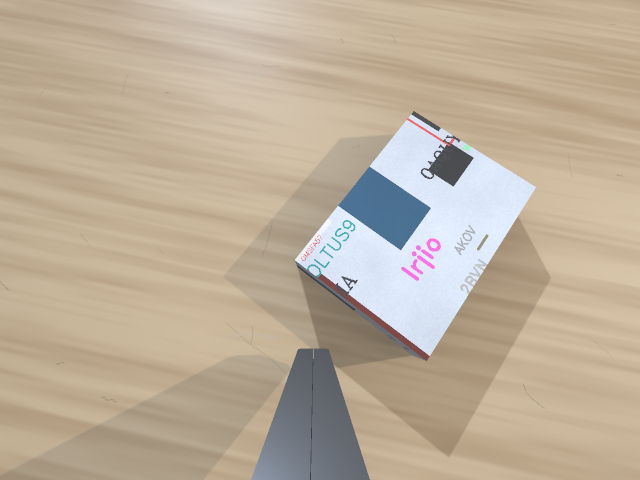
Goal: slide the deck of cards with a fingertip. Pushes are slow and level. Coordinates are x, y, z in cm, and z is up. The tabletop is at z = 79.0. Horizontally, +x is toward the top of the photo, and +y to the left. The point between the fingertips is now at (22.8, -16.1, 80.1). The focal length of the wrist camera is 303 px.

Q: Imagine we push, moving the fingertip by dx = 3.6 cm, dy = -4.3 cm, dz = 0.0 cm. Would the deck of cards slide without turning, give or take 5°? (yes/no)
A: no
